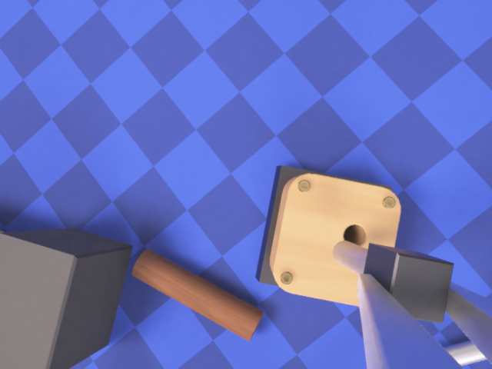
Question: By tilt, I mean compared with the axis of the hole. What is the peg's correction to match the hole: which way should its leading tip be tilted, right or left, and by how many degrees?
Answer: Right, 7 degrees
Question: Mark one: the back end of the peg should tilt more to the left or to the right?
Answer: left
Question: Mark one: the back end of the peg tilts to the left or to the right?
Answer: right
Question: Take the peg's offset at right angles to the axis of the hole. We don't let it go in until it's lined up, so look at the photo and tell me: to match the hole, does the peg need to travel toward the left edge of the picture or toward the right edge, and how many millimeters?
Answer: Toward the right edge, 7.8 mm
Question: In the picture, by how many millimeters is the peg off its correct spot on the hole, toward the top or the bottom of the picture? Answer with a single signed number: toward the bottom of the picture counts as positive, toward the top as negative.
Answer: +4.2 mm
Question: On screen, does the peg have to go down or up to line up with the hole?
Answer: Up
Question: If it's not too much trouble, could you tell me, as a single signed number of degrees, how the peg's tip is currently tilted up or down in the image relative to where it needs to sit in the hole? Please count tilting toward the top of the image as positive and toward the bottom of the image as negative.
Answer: +2°
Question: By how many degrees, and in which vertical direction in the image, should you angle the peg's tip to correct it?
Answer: 2° down
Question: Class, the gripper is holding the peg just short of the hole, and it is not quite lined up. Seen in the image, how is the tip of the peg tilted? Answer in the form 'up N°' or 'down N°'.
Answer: up 2°
